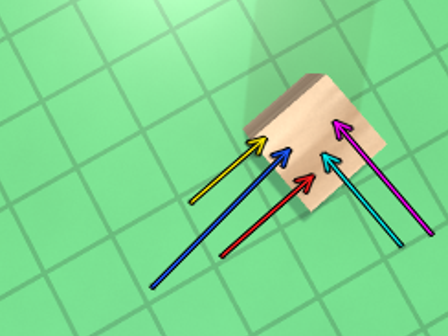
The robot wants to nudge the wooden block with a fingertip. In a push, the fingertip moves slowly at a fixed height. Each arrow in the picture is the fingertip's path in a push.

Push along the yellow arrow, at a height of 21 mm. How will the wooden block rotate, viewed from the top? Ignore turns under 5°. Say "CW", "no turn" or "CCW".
CW
